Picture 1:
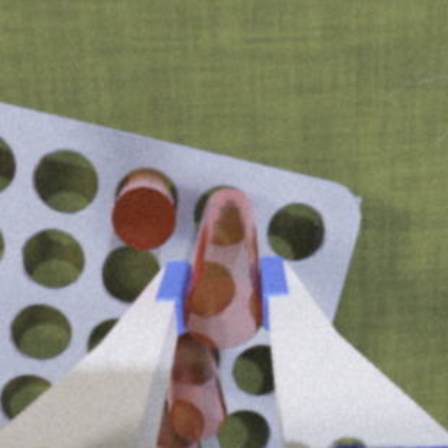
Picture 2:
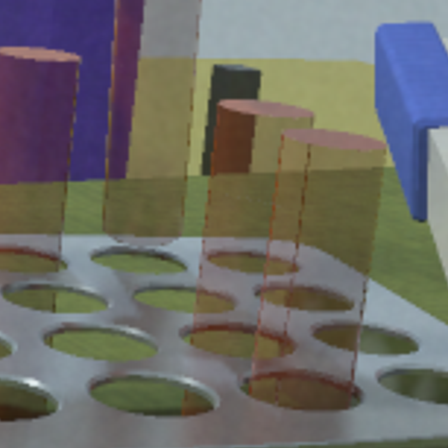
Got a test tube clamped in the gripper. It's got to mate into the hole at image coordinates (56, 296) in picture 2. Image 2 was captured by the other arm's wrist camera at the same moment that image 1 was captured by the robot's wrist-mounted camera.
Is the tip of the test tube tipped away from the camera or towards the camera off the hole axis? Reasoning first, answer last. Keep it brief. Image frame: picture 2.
If it were straight, the test tube would be seen about 76° from end-on
It's seen about 66° from end-on
Its back end leans 76 - 66 = 10° towards the camera, so its tip points away from the camera
=> away
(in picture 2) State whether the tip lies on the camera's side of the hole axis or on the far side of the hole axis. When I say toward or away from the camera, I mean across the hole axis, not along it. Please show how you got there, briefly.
Picture 2: tip at (142, 231), hole at (56, 296)
Picture 1: tip at (229, 213), hole at (131, 275)
Let g be the gap along the axis, d the offset away from picture 2's camera, and s the offset to the right in picture 2
s ≈ 17.6 mm
In picture 2 it looks 17.1 mm out along the axis: 0.96 g + 0.28 d - 0.01 s = 17.1
In picture 1 it looks -28.8 mm out along the axis: 0.24 g - 0.9 d + 0.36 s = -28.8
Solving: g = 6.1 mm, d = 40.7 mm
=> far side
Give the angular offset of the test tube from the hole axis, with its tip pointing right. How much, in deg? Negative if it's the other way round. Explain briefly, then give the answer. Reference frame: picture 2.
Tip at (142, 231)
50 mm back along its center line: (156, 29)
If it were straight, that would be at (164, 21)
The difference has a component of 8.2 px left
At about 4.39 px/mm, that's 8.2 / 4.39 = 1.9 mm
Its back end leans asin(1.9 / 50) = 2° that way, so its tip points right
=> 2
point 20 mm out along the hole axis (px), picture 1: (129, 289)
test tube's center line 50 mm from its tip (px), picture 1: (226, 260)
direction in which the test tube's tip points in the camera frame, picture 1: [0.02, -0.39, 0.92]
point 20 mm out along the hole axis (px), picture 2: (65, 205)
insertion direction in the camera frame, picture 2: [-0.10, 0.98, 0.17]
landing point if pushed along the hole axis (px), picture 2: (139, 257)
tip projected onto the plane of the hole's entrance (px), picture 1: (227, 211)
